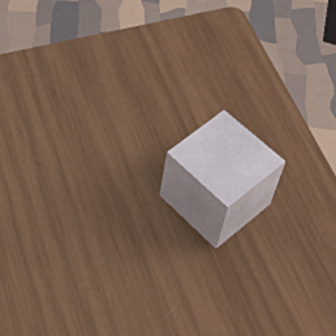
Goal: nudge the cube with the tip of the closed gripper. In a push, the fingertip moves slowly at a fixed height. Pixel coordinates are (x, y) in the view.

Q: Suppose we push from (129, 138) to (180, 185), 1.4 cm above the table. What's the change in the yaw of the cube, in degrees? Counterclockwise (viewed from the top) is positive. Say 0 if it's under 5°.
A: 25
